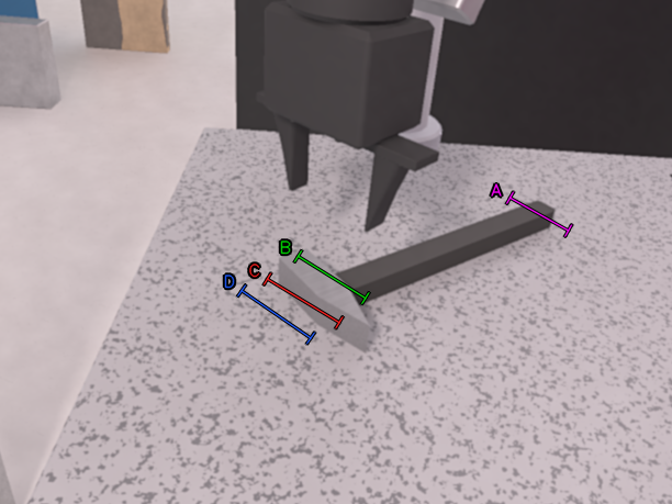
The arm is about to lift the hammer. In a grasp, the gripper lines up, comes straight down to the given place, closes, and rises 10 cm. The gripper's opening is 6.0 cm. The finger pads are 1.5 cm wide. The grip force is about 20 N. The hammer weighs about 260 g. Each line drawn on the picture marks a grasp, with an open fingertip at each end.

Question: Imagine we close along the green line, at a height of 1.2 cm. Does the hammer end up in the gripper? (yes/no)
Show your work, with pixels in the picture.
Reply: Open fingertips: [298, 256] and [365, 298]
Way in: clear.
The fingers overlap it by 0.9 cm from their tips.
Width at the pads: 4.8 cm
Once gripped, the pads press on it about 10° from head-on.
Weight: about 260 g
Center of mass: [341, 285], 1.0 cm horizontally from the middle of where it's gripped
The pads can hold that.
Answer: yes
